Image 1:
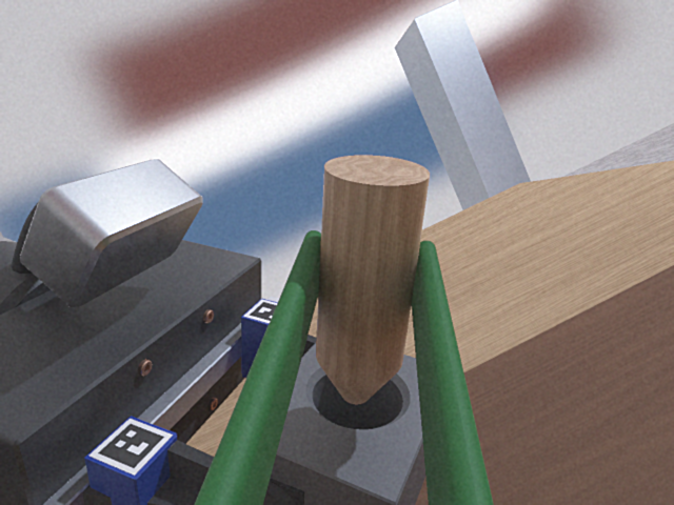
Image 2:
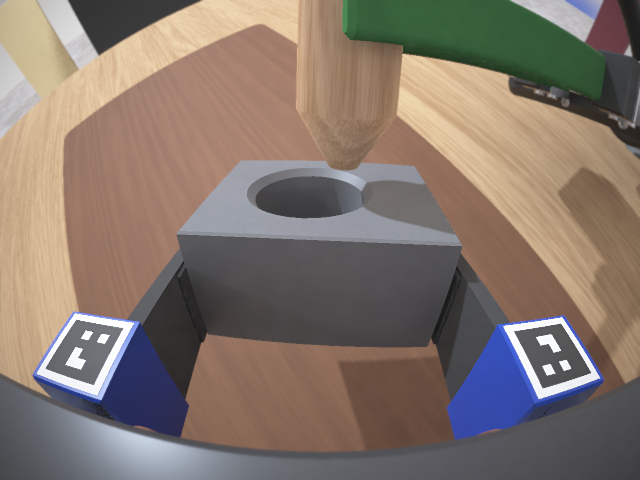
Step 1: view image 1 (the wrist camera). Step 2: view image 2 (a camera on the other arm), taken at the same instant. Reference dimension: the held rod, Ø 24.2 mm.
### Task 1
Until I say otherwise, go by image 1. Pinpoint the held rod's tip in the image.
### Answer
(355, 394)

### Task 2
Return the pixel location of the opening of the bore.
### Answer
(358, 391)

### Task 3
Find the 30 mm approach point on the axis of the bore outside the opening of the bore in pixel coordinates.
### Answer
(366, 307)

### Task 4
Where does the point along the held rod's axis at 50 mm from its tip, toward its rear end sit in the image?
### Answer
(370, 237)

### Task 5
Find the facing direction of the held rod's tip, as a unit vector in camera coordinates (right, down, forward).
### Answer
[-0.06, 0.90, 0.43]

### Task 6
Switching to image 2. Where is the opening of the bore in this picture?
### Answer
(309, 188)

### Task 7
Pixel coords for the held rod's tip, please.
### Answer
(343, 165)

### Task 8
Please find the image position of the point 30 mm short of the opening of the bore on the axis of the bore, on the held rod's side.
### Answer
(309, 69)

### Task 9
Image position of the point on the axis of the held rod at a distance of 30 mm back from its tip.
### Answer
(350, 46)

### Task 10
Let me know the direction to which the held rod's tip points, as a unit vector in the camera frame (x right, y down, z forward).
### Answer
[-0.03, 0.85, 0.53]

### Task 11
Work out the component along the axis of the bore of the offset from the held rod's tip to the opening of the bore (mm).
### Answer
5.7 mm

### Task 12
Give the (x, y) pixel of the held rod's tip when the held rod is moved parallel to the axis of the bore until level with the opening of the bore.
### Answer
(342, 186)

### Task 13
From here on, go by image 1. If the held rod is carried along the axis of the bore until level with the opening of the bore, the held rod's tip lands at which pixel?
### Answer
(354, 410)

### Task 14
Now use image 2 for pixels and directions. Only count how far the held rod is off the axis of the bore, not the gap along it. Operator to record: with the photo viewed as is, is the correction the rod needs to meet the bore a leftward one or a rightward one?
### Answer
Leftward

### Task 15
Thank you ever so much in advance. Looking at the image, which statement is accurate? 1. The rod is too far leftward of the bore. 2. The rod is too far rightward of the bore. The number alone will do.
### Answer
2

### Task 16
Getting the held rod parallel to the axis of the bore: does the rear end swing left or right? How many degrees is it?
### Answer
left, 1°

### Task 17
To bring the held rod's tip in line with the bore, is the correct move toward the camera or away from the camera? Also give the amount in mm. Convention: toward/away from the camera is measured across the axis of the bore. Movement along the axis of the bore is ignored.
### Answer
toward, 1.9 mm
